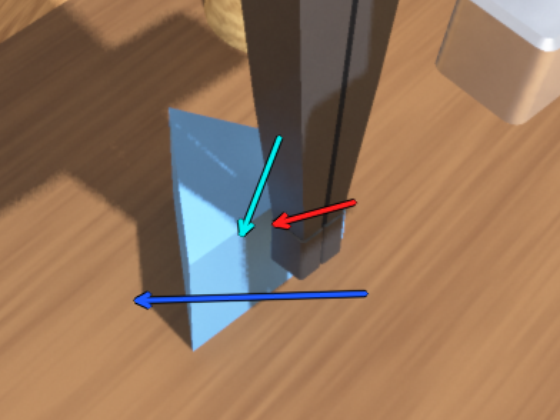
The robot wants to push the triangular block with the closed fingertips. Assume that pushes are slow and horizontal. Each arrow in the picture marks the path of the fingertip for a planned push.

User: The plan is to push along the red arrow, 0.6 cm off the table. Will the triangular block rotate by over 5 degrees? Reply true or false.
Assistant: true
